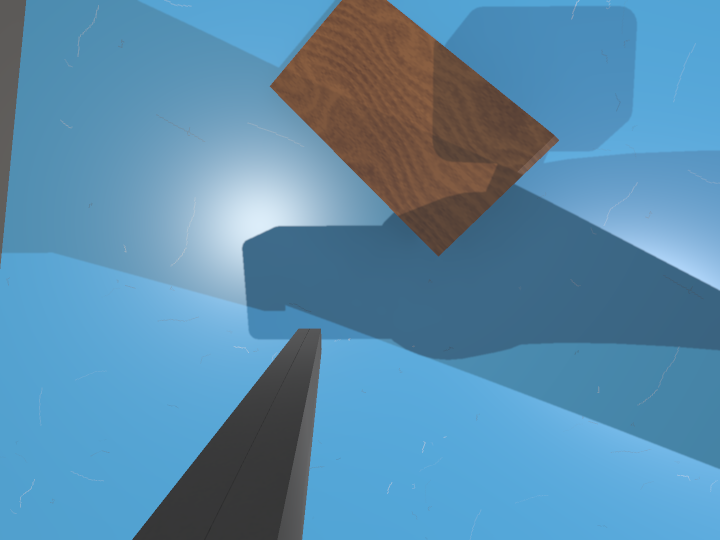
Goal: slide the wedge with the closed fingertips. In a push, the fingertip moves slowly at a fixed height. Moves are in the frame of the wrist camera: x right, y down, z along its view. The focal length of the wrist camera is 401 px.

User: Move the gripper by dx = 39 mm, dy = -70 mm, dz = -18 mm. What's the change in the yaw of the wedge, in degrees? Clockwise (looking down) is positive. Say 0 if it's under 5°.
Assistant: 0
